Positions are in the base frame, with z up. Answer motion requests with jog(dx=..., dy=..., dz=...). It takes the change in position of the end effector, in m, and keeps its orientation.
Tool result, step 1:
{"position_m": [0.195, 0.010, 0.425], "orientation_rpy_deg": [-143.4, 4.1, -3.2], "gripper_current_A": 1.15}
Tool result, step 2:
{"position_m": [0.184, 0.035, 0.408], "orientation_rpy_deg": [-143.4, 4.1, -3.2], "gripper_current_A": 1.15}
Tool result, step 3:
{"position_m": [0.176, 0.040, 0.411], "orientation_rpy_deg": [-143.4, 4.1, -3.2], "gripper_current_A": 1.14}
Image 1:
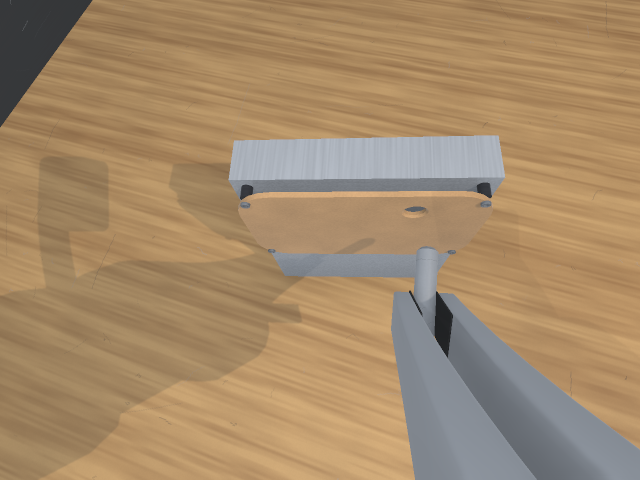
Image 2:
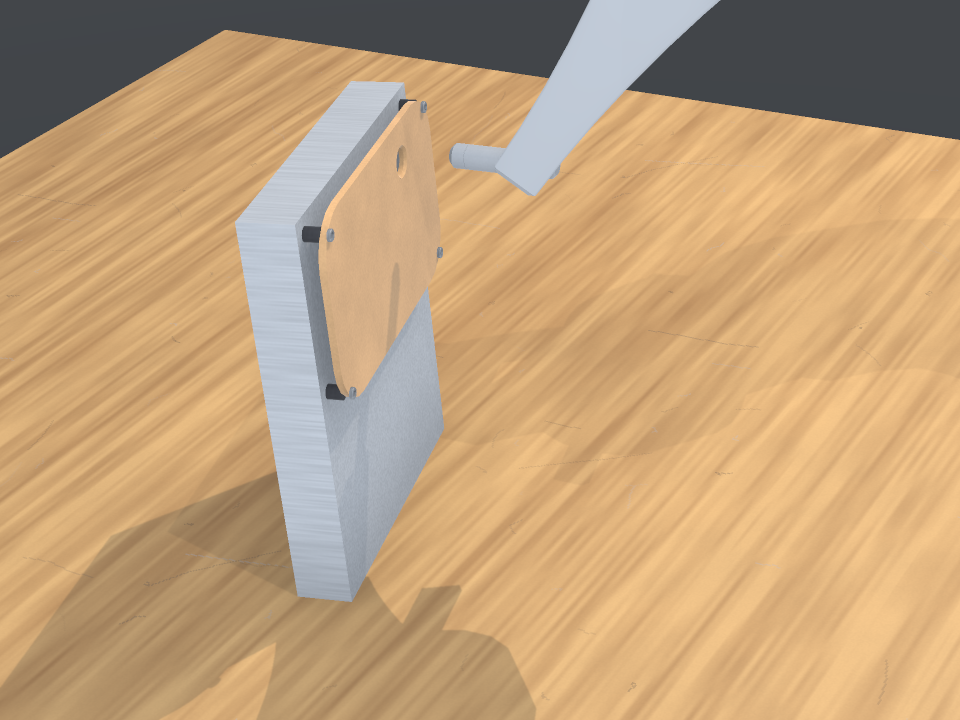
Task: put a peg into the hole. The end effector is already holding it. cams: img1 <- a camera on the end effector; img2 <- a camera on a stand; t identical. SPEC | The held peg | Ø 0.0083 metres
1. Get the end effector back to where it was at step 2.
jog(dx=0.008, dy=-0.005, dz=-0.003)
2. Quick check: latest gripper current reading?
1.14 A
